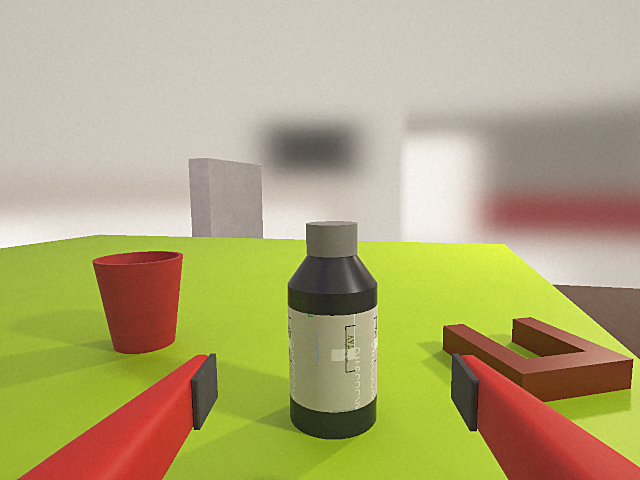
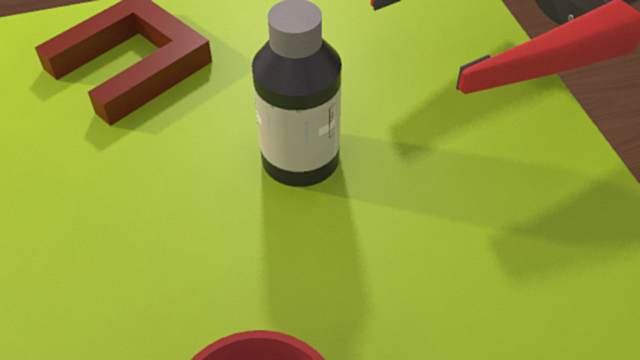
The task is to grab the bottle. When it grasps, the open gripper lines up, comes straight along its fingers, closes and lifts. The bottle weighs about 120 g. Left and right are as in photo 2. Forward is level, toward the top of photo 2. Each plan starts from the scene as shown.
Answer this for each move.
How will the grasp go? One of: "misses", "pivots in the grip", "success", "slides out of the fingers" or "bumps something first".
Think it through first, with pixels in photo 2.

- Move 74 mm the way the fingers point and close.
Open fingertips: (272, 39) and (347, 126)
Their height above the table: 62 mm
Way in: clear.
The fingers overlap it by 18 mm from their tips.
Width at the pads: 46 mm
Once gripped, the pads press on it about 15° from head-on.
Weight: about 120 g
Center of mass: (298, 103)
The pads can hold that.
Answer: success

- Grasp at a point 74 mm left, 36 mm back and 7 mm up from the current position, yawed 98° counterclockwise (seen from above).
Open fingertips: (227, 101) and (346, 38)
Their height above the table: 69 mm
Way in: clear.
The fingers overlap it by 18 mm from their tips.
Width at the pads: 46 mm
Once gripped, the pads press on it about 20° from head-on.
Weight: about 120 g
Center of mass: (298, 103)
The pads can hold that.
Answer: success
